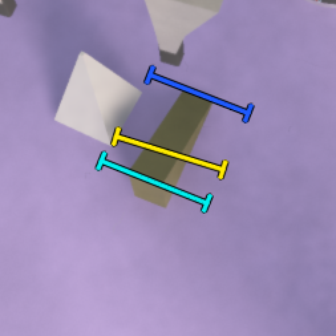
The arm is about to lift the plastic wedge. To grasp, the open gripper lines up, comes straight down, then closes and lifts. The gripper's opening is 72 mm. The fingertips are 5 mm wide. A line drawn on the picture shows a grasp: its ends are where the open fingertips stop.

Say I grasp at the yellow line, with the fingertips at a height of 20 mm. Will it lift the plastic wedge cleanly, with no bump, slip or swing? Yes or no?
Yes
